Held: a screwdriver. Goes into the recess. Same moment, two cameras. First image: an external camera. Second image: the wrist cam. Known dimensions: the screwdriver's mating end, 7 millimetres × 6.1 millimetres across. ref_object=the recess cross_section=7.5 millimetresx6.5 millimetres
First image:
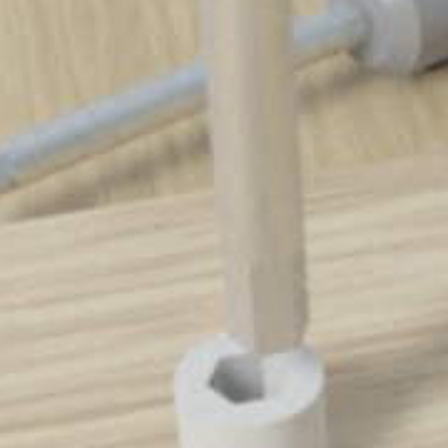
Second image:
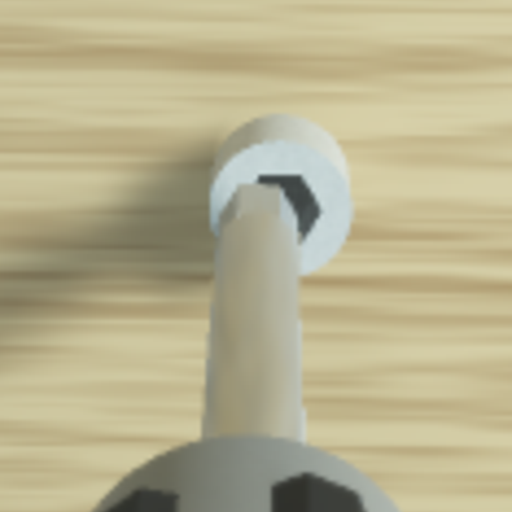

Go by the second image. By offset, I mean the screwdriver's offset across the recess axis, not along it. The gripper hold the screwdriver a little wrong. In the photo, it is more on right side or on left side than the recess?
Left side
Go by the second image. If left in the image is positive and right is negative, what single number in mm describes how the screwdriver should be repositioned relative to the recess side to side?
-2.0 mm
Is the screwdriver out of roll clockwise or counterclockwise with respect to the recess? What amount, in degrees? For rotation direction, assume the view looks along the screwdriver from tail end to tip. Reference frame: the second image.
clockwise, 1°
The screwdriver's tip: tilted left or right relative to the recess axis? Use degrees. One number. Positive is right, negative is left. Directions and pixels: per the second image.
0
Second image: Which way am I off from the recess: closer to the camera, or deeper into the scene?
Closer to the camera.
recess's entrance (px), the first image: (248, 376)
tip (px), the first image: (269, 335)
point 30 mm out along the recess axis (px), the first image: (225, 85)
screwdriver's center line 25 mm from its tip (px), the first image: (252, 89)
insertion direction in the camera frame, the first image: [0.04, 0.83, 0.55]
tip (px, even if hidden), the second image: (258, 216)
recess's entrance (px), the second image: (280, 210)
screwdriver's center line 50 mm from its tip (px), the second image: (252, 429)
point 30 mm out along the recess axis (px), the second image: (280, 321)
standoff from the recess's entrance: 4.8 mm
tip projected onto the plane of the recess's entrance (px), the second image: (258, 201)
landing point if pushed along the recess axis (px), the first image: (272, 378)
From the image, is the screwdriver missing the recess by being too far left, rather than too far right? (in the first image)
No
